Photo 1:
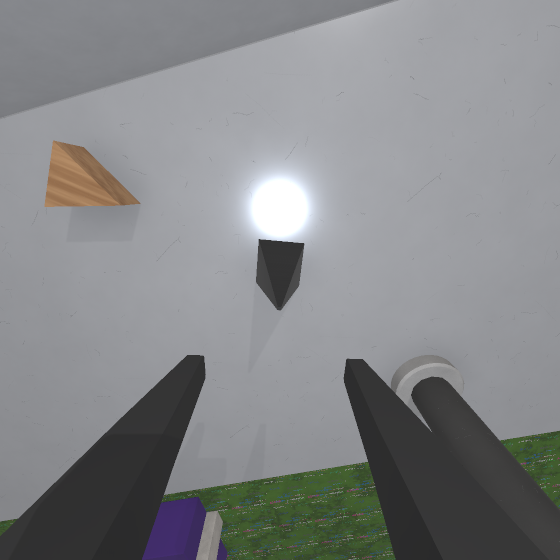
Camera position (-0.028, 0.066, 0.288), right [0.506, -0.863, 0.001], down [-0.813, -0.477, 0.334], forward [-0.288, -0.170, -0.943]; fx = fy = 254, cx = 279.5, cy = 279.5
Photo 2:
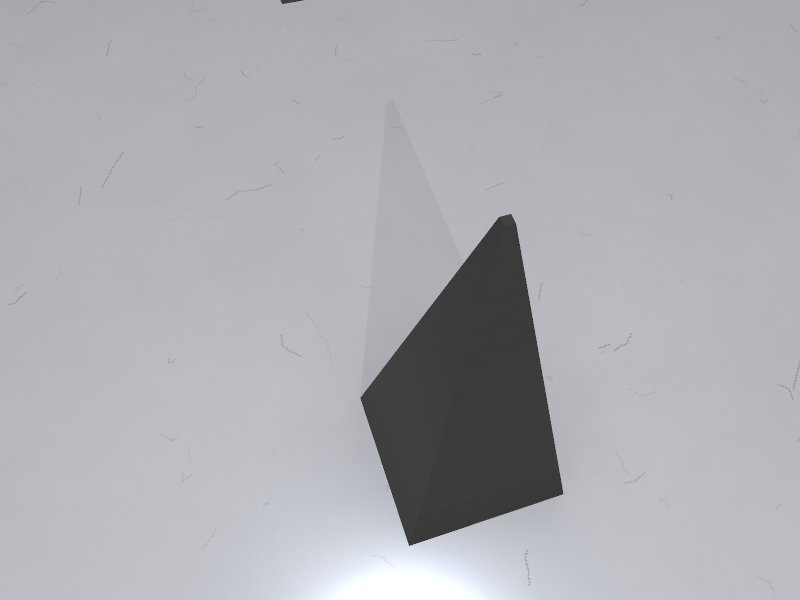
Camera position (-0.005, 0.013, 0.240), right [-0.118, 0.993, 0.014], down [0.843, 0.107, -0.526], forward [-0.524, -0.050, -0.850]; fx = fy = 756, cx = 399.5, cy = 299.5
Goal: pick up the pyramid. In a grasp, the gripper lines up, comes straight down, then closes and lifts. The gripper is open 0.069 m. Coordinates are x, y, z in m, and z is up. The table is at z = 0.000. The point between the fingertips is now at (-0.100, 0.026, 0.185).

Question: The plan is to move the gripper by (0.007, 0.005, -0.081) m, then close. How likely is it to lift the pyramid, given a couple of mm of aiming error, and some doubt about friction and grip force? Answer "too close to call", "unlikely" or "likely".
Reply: likely

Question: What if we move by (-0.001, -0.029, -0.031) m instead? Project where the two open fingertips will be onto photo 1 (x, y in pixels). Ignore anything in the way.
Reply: (261, 354) and (370, 356)

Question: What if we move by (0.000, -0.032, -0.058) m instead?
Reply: (267, 332) and (361, 334)

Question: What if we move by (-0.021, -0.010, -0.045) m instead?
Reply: (223, 350) and (323, 352)

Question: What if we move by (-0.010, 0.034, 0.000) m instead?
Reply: (131, 351) and (274, 354)

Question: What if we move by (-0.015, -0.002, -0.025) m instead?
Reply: (209, 358) and (323, 360)

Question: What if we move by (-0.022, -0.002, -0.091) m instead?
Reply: (225, 315) and (305, 317)

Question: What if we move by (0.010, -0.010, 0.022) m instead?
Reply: (222, 393) and (392, 397)

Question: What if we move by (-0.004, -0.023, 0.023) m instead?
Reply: (234, 430) and (396, 434)
